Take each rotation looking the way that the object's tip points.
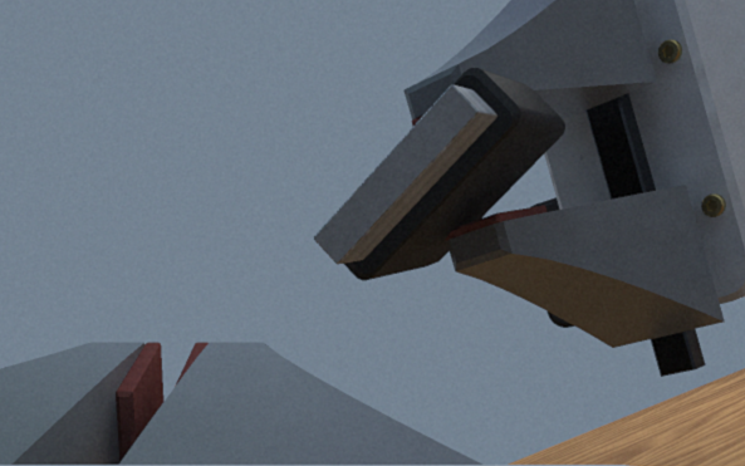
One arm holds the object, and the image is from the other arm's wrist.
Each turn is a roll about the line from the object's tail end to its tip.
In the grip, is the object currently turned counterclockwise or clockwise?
clockwise
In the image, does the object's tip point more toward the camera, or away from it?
toward
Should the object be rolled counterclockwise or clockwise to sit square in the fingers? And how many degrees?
counterclockwise, 28°
